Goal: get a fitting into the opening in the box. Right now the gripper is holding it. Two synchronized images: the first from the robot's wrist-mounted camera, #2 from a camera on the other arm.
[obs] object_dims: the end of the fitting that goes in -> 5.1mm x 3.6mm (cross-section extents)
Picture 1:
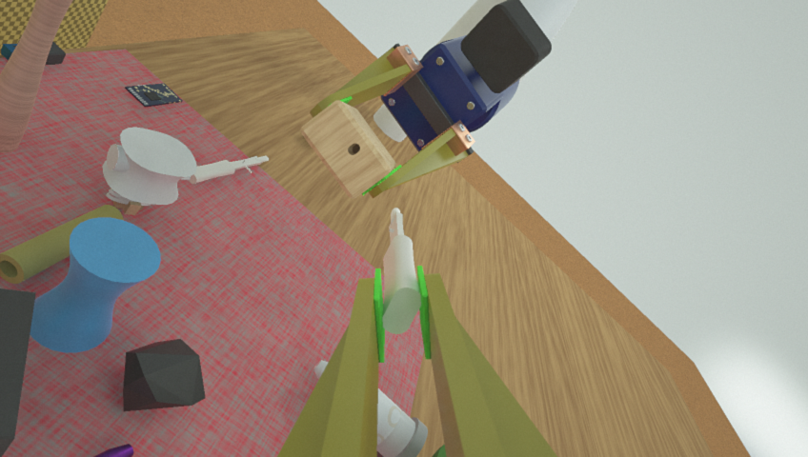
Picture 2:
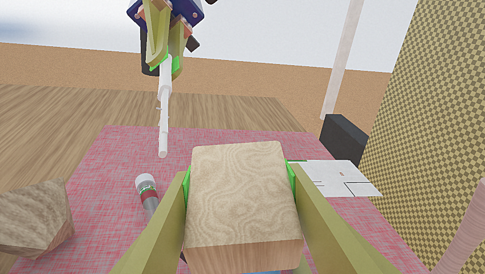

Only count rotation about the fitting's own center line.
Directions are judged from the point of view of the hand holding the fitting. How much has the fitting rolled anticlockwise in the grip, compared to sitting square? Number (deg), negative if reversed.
-29.2
